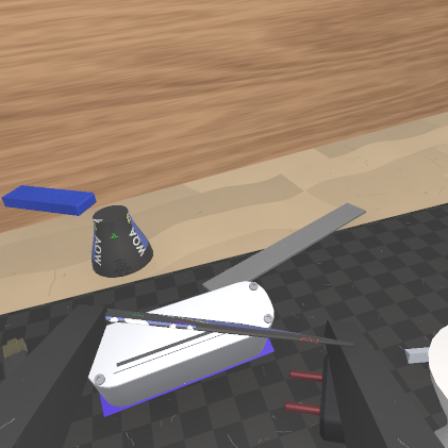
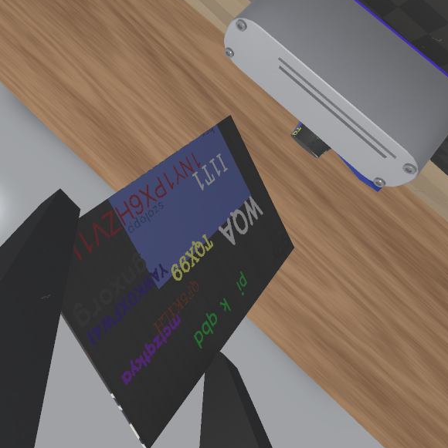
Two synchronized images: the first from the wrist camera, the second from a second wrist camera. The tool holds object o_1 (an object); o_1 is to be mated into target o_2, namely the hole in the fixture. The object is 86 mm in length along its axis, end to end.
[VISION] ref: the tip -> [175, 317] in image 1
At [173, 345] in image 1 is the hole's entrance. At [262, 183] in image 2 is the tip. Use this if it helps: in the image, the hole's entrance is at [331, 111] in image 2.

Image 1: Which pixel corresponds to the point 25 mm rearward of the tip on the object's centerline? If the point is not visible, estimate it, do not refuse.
[187, 320]
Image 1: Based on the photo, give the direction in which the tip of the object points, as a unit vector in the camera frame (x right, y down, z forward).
[-0.30, 0.18, 0.94]
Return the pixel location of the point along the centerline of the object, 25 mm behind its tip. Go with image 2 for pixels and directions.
[227, 218]
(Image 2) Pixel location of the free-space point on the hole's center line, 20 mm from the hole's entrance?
[302, 145]
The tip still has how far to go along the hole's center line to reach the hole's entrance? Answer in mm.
45.1 mm
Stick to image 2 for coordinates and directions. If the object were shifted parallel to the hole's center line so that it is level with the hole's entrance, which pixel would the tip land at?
[334, 102]
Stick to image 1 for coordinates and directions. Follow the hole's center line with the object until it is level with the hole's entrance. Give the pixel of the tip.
[180, 354]
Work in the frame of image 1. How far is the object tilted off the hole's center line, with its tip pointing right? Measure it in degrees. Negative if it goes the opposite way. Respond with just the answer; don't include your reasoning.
-8
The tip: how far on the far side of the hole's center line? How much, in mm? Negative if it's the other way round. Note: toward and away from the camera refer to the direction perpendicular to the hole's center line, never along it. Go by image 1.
-5.1
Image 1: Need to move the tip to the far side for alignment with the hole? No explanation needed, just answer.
Yes
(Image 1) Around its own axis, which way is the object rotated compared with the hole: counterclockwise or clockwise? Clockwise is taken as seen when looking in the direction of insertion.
Clockwise
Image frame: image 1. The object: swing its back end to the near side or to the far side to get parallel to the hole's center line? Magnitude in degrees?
Far side, 27°
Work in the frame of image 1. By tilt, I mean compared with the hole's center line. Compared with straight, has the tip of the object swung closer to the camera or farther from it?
farther
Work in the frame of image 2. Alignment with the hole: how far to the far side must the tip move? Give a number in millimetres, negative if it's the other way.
5.6
